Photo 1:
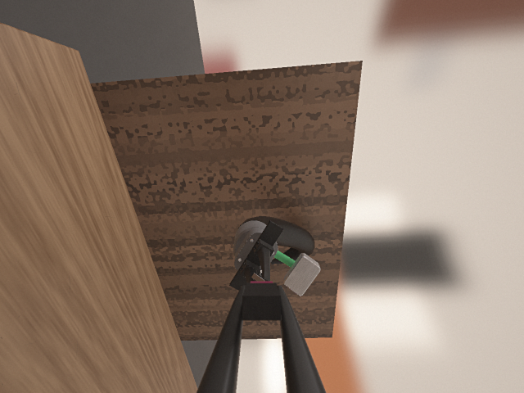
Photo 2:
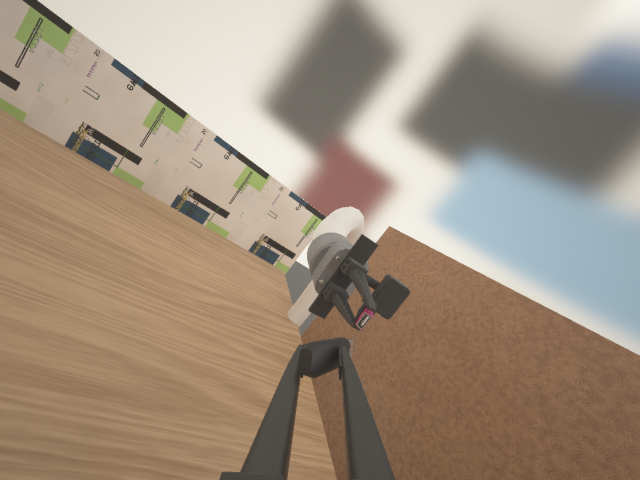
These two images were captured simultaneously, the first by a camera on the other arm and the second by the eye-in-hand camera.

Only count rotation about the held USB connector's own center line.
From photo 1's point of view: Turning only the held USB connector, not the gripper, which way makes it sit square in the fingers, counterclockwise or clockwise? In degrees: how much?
7 deg clockwise
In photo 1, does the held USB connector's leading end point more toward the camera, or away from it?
Toward
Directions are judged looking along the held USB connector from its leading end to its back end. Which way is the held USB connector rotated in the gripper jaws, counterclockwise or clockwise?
Counterclockwise
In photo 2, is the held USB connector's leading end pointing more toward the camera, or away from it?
Away
